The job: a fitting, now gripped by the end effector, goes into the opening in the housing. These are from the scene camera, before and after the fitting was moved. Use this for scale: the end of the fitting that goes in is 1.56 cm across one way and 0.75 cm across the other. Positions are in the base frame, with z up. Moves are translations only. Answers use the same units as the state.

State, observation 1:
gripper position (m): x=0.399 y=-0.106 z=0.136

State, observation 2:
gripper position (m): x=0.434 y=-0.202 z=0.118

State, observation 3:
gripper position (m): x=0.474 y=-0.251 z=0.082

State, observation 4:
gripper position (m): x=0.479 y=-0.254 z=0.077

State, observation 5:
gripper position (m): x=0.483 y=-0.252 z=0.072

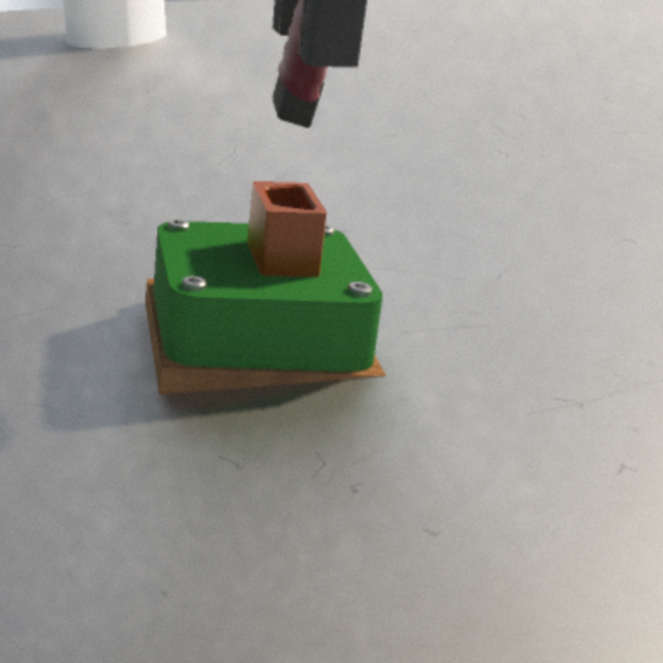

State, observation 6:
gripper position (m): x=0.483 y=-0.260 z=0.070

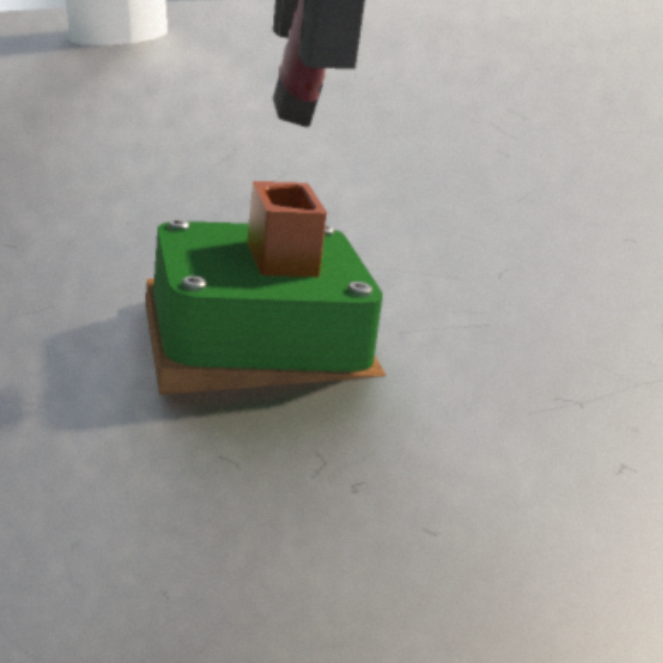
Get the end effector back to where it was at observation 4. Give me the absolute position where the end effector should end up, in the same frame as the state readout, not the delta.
x=0.479 y=-0.254 z=0.077
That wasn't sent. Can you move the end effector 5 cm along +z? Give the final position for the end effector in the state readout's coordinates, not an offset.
x=0.483 y=-0.260 z=0.120
